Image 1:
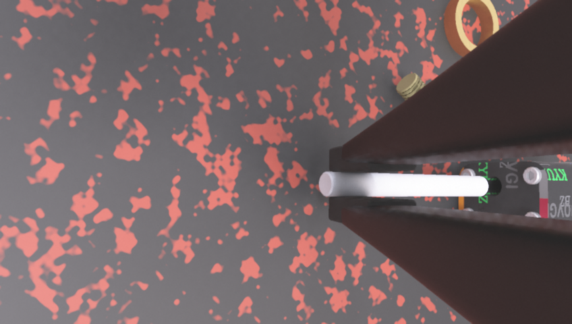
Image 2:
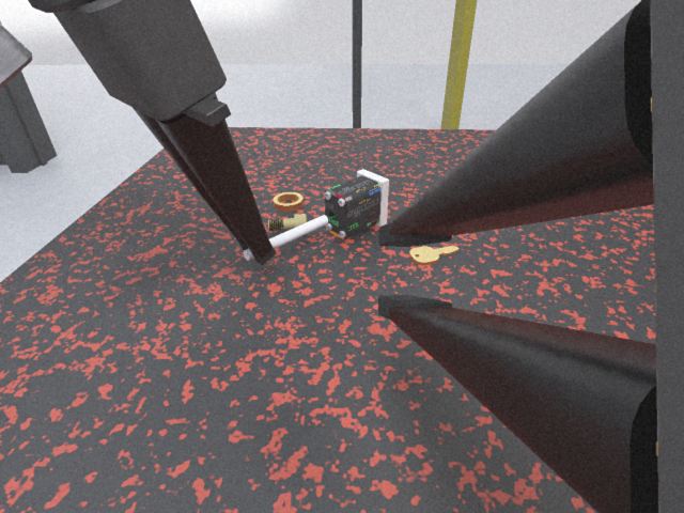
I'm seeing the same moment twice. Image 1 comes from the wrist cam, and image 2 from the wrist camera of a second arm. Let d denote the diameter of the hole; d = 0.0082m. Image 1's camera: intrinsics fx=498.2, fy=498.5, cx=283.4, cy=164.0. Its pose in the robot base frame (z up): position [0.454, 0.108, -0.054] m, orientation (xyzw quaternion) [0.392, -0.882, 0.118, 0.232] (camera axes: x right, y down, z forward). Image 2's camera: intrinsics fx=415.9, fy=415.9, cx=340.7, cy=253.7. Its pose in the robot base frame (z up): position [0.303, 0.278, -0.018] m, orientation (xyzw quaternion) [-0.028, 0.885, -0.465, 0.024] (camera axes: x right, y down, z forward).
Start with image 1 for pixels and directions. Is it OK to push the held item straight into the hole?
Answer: Yes. It's lined up and straight, so slide it straight in.
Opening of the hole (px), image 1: (492,186)
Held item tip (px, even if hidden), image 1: (480,186)
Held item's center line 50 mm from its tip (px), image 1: (383,184)
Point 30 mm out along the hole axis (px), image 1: (440,185)
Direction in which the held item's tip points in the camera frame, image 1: [0.86, 0.03, 0.50]
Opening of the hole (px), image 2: (332,216)
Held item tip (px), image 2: (325,219)
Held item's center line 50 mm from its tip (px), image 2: (274,242)
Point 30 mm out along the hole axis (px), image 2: (303,229)
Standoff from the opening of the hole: 7.6 mm
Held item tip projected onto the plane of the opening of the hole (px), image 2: (332,216)
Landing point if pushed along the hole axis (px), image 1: (492,186)
